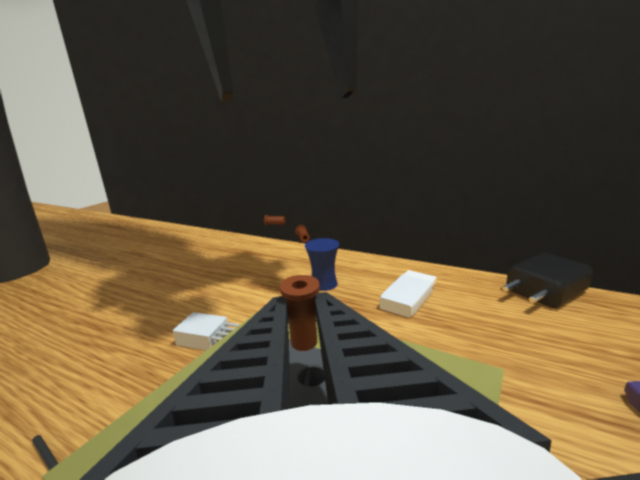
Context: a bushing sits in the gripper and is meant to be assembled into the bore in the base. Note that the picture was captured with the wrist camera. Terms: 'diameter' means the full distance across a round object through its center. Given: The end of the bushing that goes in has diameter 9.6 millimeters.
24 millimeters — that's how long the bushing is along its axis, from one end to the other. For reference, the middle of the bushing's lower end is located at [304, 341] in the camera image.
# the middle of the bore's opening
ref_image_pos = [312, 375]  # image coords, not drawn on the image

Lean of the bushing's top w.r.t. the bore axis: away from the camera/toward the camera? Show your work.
If it were straight, the bushing would be seen about 53° from end-on
It's seen about 50° from end-on
Its top leans 53 - 50 = 3° toward the camera, so its lower end points away from the camera
Final answer: Toward
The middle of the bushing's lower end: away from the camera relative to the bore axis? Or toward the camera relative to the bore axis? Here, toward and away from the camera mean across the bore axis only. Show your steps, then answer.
Lower end at [304, 341], bore at [312, 375]
Gap along the axis ≈ 12.7 mm
Pushed straight in, it lands at [306, 370]
Its miss has a component of 5.3 px away from the camera
Scale that way ≈ 1.92 px/mm
Offset = 5.3 / 1.92 = 2.8 mm
Final answer: Away
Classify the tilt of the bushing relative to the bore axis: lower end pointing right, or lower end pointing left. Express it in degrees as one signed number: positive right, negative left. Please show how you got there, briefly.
Lower end at [304, 341]
20 mm back along its center line: [300, 294]
If it were straight, that would be at [300, 292]
The difference has a component of 0.1 px right
At about 2.99 px/mm, that's 0.1 / 2.99 = 0.0 mm
Its top leans asin(0.0 / 20) = 0° that way
Final answer: 0
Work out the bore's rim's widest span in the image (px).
28 px
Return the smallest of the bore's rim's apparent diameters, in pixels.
20 px
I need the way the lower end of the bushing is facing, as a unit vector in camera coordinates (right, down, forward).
[0.05, 0.91, 0.41]
